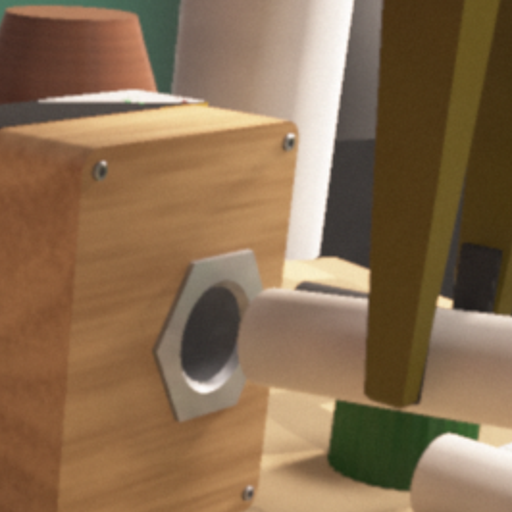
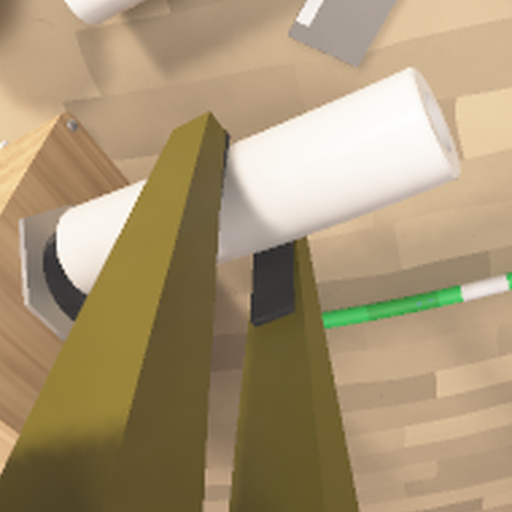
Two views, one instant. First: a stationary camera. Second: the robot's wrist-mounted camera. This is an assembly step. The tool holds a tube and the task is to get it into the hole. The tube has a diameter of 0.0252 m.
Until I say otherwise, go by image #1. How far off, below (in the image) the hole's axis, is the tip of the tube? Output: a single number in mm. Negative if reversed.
-3.3
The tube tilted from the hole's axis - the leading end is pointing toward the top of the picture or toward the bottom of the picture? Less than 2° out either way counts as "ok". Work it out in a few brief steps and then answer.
Leading end at (268, 337)
50 mm back along its center line: (441, 363)
If it were straight, that would be at (442, 384)
The difference has a component of 20.7 px toward the top of the picture
At about 4.28 px/mm, that's 20.7 / 4.28 = 4.8 mm
Its tail end leans asin(4.8 / 50) = 6° that way, so its leading end points toward the bottom of the picture
Final answer: down
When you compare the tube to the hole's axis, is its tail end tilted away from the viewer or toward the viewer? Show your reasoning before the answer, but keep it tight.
Leading end at (268, 337)
50 mm back along its center line: (441, 363)
If it were straight, that would be at (442, 384)
The difference has a component of 5.6 px toward the viewer
At about 2.0 px/mm, that's 5.6 / 2.0 = 2.8 mm
Its tail end leans asin(2.8 / 50) = 3° that way, so its leading end points away from the viewer
Final answer: toward
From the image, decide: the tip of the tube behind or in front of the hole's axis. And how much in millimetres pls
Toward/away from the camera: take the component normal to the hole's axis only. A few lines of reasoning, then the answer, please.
Image #1: leading end at (268, 337), hole at (216, 336)
Image #2: leading end at (90, 251), hole at (81, 278)
Let g be the gap along the axis, d the offset away from image #1's camera, and s the offset downward in image #1
s ≈ -3.3 mm
In image #1 it looks 12.7 mm out along the axis: 0.83 g + 0.56 d = 12.7
In image #2 it looks -5.6 mm across the axis (down is positive): -0.97 d - 0.25 s = -5.6
Solving: g = 10.8 mm, d = 6.6 mm
Final answer: behind, 6.6 mm
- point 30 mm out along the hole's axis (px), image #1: (314, 363)
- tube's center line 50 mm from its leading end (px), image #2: (248, 197)
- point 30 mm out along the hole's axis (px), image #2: (164, 243)
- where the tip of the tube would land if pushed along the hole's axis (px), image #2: (62, 263)
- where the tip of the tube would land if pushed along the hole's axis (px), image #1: (233, 327)
